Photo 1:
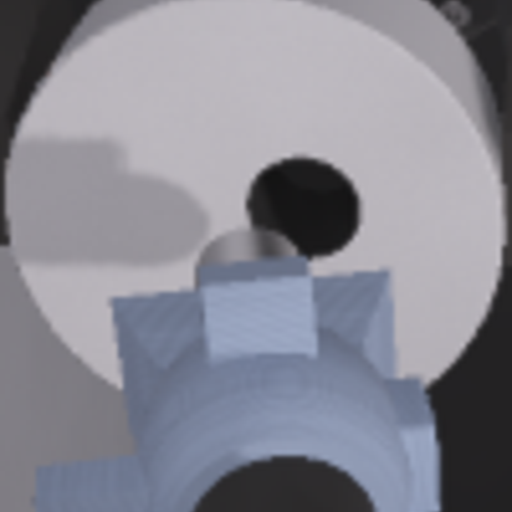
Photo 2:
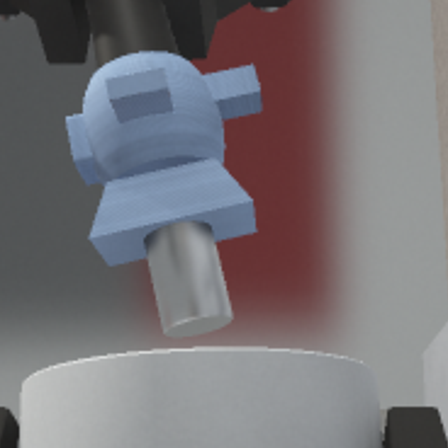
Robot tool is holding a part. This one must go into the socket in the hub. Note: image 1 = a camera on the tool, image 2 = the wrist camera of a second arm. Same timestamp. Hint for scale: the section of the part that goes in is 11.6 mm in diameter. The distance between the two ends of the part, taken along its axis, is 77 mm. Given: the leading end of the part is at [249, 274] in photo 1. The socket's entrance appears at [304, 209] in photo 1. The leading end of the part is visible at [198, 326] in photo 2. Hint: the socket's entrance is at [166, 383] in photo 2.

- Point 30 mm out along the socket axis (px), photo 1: [268, 355]
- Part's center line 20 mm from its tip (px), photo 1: [261, 371]
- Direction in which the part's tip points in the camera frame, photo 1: [-0.19, -0.49, 0.85]
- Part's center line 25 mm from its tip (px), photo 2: [167, 189]
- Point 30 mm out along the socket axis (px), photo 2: [165, 205]
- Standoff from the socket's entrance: 10 mm
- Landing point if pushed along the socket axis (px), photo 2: [199, 384]
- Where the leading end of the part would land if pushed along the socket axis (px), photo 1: [261, 231]
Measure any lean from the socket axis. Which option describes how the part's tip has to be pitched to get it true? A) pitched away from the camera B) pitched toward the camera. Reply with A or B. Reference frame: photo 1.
B
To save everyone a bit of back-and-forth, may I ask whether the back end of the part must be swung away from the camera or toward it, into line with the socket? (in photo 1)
Away
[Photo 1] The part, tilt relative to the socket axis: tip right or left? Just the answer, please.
Left
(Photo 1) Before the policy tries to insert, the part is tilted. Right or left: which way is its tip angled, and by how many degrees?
Left, 11 degrees
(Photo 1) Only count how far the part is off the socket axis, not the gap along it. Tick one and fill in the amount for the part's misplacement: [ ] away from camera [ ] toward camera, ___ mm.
Away from camera, 4 mm
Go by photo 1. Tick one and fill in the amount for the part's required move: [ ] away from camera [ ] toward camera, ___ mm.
Toward camera, 4 mm
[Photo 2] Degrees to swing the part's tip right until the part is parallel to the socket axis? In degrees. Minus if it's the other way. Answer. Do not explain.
-12
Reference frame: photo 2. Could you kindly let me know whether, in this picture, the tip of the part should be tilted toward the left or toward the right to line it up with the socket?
The tip should be tilted toward the left.
